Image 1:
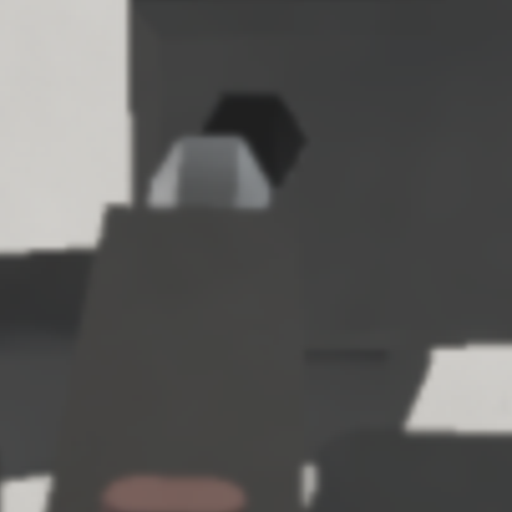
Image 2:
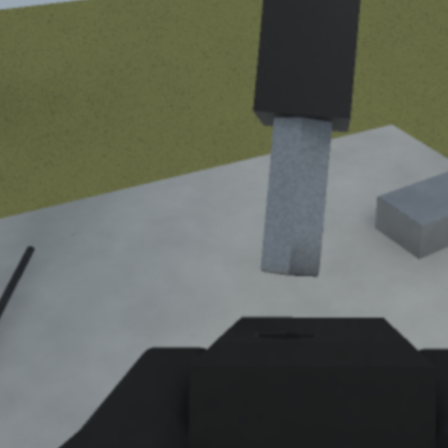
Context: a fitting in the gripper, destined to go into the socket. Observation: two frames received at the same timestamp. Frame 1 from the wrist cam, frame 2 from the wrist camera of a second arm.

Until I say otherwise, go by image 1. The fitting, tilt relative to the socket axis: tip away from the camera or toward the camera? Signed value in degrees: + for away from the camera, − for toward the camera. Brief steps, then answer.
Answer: If it were straight, the fitting would be seen about 17° from end-on
It's seen about 21° from end-on
Its tail end leans 21 - 17 = 4° away from the camera, so its tip points toward the camera
Answer: -4

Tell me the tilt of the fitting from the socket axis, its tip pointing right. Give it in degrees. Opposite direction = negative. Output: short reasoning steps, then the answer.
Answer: Tip at (210, 181)
30 mm back along its center line: (192, 393)
If it were straight, that would be at (220, 348)
The difference has a component of 31.9 px left
At about 19.27 px/mm, that's 31.9 / 19.27 = 1.7 mm
Its tail end leans asin(1.7 / 30) = 3° that way, so its tip points right
Answer: +3

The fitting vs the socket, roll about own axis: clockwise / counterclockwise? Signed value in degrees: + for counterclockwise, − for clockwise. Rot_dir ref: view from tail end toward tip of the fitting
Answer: -1

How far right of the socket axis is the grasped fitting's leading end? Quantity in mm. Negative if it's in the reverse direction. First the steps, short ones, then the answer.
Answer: Tip at (210, 181), socket at (252, 142)
Gap along the axis ≈ 7.1 mm
Pushed straight in, it lands at (208, 150)
Its miss has a component of 44.0 px left
Scale that way ≈ 14.74 px/mm
Offset = 44.0 / 14.74 = 3.0 mm
Answer: -3.0
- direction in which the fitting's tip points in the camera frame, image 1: [0.05, -0.25, 0.97]
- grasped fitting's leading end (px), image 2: (290, 273)
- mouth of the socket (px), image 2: (286, 334)
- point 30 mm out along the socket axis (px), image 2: (288, 79)
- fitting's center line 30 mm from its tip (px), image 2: (313, 10)
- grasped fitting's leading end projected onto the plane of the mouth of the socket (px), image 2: (290, 338)

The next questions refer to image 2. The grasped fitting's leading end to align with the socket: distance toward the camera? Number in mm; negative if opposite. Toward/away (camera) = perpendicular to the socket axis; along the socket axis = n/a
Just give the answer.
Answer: -3.0

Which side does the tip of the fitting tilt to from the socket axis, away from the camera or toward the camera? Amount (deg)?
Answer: away, 3°

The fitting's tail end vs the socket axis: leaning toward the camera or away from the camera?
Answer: toward
